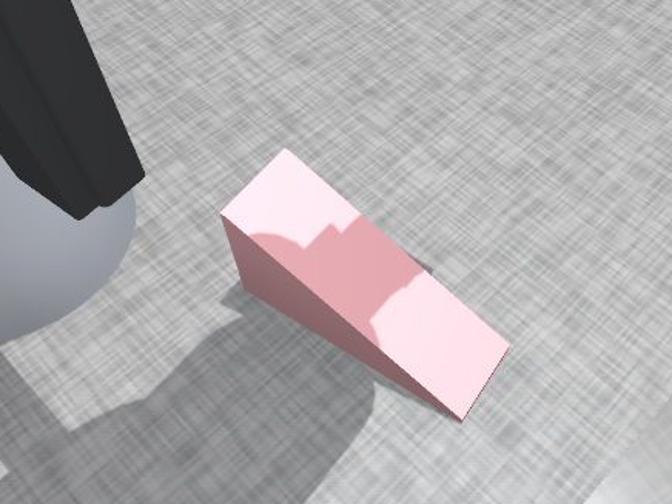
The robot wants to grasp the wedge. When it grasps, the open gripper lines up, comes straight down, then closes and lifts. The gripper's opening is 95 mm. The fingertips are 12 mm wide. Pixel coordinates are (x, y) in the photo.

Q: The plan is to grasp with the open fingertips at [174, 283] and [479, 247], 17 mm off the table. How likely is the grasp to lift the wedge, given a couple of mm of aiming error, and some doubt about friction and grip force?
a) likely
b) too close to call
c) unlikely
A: b
